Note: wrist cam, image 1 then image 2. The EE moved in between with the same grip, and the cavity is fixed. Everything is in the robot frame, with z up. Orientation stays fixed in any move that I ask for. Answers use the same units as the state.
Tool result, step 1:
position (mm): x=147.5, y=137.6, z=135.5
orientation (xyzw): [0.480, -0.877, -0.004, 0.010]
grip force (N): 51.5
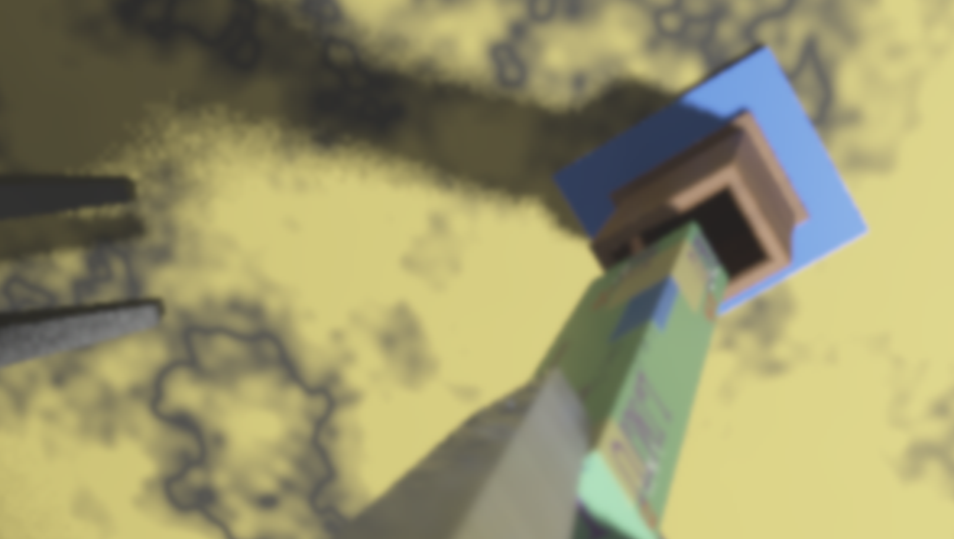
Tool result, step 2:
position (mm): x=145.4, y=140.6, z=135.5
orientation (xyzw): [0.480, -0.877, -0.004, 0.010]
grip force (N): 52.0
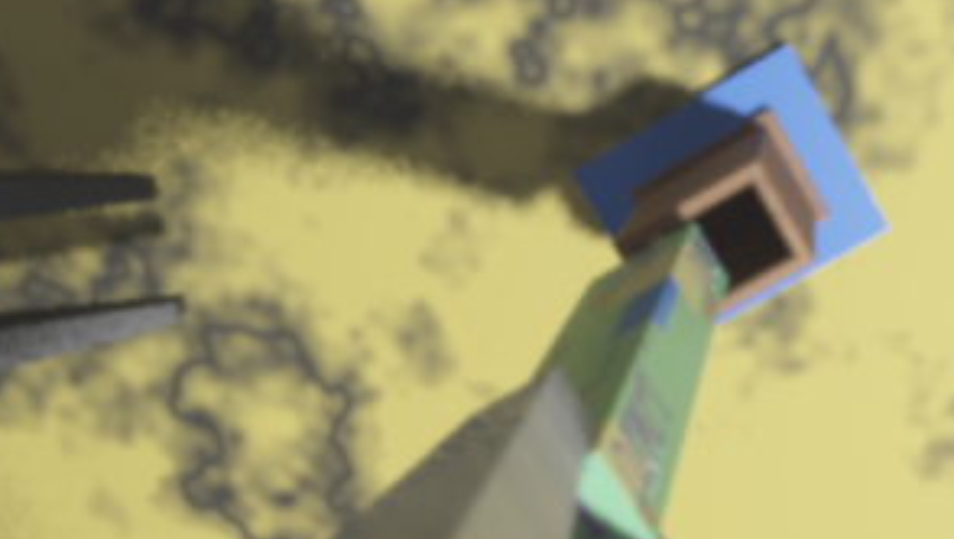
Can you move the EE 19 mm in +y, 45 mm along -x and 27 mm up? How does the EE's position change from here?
x=-45.0, y=19.0, z=27.0

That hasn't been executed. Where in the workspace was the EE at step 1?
x=147.5, y=137.6, z=135.5
